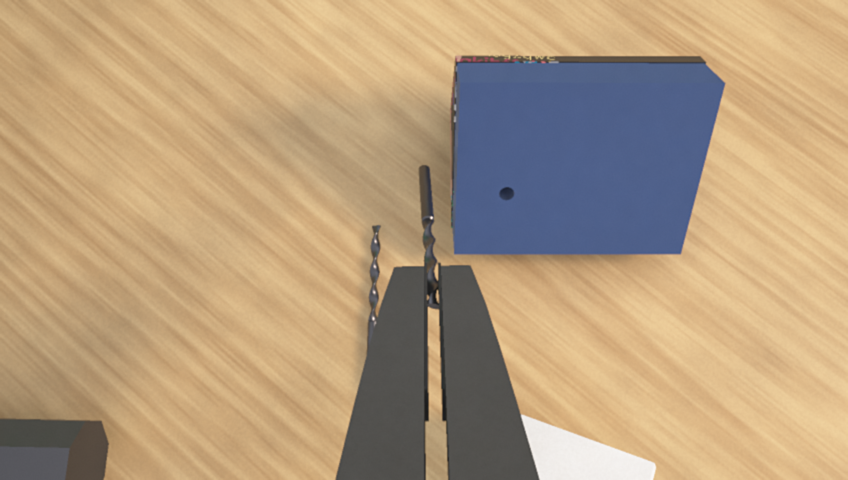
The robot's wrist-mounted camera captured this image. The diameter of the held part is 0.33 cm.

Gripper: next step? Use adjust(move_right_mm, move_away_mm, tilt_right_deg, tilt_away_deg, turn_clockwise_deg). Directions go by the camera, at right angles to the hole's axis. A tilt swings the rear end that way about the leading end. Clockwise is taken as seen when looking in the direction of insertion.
adjust(22.6, 12.0, -1, -4, 0)
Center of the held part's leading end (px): (424, 169)
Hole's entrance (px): (506, 193)
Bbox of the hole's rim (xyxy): [499, 187, 514, 200]
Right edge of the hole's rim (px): (514, 192)
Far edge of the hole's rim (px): (507, 200)
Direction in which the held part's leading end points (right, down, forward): [-0.04, -0.61, 0.79]
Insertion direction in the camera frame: [0.00, -0.55, 0.83]
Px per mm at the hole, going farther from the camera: 3.0
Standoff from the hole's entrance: 1.6 mm
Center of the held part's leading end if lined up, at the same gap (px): (507, 196)
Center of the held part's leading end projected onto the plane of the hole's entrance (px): (424, 166)
